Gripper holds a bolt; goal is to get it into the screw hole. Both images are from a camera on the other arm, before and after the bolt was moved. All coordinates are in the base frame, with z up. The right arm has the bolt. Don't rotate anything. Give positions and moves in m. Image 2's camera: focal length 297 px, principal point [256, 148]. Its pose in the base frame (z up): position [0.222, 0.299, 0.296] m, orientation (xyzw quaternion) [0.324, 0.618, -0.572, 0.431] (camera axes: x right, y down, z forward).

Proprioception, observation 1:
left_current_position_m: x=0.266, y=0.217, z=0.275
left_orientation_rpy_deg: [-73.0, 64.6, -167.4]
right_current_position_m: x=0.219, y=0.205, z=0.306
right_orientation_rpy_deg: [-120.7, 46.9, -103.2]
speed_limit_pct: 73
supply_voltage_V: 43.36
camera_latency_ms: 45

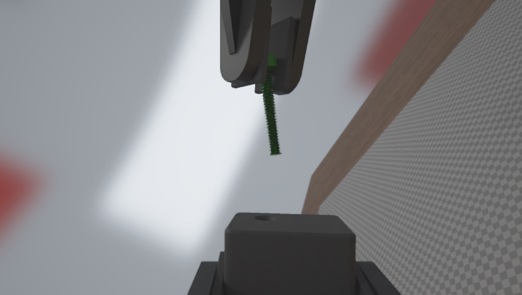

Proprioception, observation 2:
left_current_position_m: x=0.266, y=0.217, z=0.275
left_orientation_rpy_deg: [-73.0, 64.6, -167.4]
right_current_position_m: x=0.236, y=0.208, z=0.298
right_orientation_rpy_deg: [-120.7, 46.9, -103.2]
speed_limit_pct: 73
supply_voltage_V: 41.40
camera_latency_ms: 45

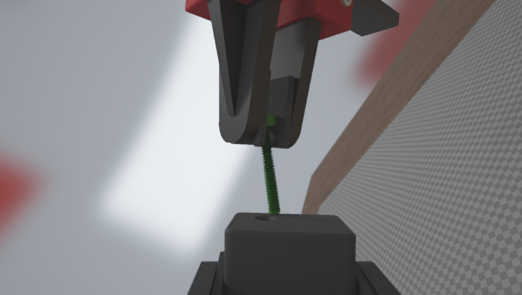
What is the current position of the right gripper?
x=0.236, y=0.208, z=0.298
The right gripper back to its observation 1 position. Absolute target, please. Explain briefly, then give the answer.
Now at x=0.236, y=0.208, z=0.298
Move by x=-0.017, y=-0.003, z=0.008
x: 0.236 - 0.017 = 0.219
y: 0.208 - 0.003 = 0.205
z: 0.298 + 0.008 = 0.306
=> x=0.219, y=0.205, z=0.306
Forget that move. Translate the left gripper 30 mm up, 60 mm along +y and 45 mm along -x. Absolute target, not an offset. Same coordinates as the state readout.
x=0.221, y=0.277, z=0.305
